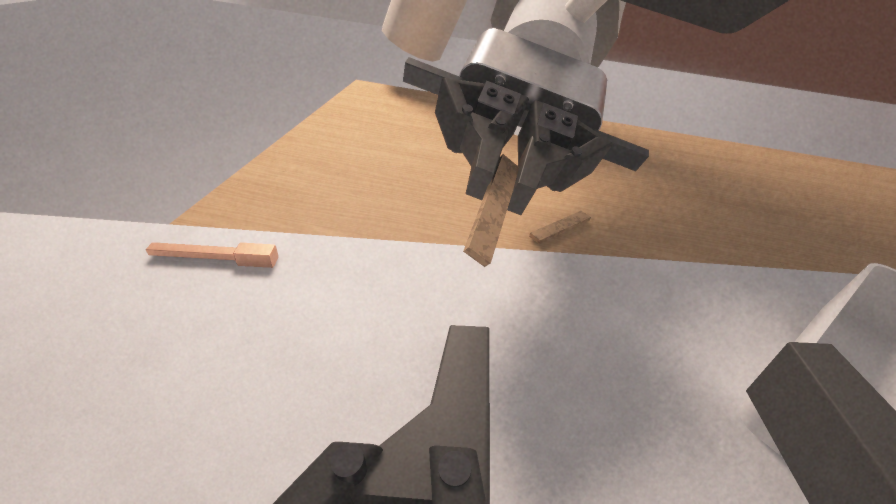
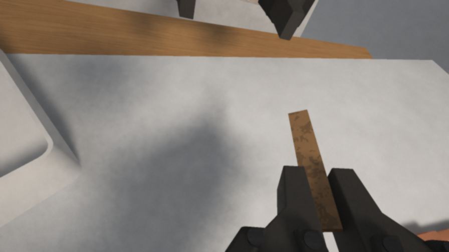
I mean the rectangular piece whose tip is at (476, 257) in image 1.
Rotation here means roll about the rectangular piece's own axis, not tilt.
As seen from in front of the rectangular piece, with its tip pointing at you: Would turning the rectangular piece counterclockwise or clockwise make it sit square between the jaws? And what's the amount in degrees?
21° counterclockwise

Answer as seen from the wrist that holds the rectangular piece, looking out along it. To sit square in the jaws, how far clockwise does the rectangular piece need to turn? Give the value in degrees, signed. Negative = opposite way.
21
